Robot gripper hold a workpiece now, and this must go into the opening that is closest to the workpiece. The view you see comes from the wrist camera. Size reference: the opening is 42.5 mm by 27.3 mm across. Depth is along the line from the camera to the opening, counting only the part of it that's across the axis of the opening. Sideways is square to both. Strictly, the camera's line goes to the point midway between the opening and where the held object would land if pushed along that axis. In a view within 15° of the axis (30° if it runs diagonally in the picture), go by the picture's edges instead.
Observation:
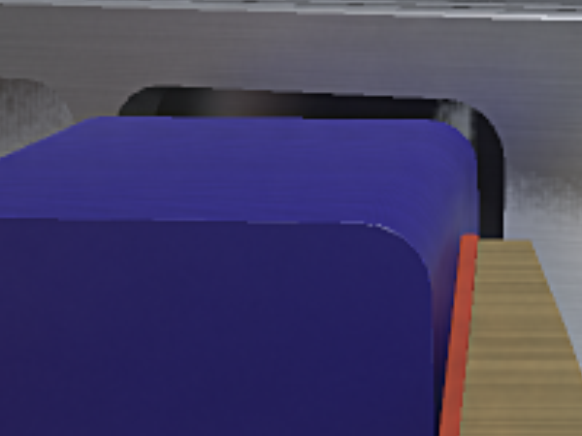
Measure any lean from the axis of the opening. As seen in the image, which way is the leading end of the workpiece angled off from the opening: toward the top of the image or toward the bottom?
top
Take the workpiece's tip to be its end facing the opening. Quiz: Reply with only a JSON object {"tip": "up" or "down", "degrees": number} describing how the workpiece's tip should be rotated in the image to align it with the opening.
{"tip": "down", "degrees": 8}
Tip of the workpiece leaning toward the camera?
No
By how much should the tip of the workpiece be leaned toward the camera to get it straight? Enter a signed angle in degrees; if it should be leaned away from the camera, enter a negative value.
5°
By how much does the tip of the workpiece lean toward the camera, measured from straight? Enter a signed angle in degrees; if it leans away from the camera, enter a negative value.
-5°
